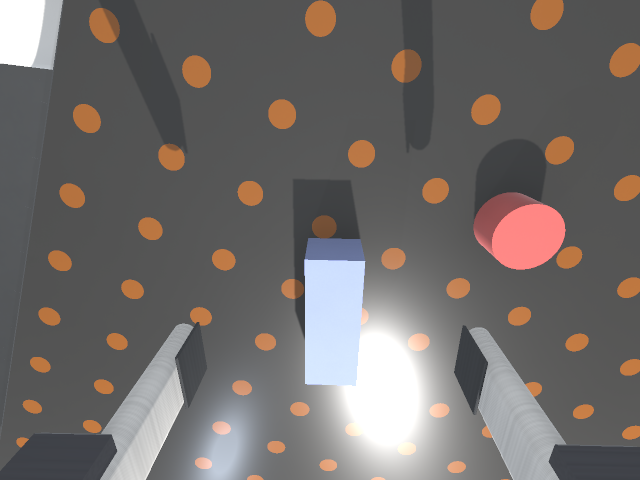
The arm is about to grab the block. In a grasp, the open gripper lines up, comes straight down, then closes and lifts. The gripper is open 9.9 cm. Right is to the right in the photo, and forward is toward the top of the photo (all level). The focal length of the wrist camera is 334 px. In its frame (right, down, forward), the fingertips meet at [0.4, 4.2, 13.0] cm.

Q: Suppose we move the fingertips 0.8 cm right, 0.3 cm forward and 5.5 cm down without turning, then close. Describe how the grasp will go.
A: It's held firmly, and lifts cleanly.
